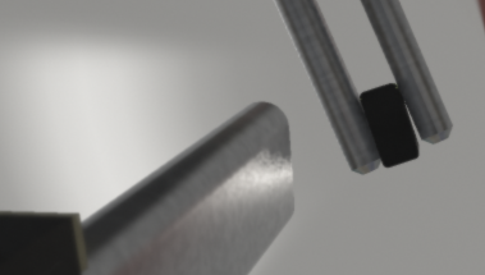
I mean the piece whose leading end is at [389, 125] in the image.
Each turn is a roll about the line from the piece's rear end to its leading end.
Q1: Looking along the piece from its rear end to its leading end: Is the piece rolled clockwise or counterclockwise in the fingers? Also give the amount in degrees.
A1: 5° counterclockwise

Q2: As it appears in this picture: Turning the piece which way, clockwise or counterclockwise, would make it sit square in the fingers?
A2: Counterclockwise

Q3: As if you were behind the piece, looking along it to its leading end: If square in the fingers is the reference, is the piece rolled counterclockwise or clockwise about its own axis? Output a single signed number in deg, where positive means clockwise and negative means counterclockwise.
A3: -5
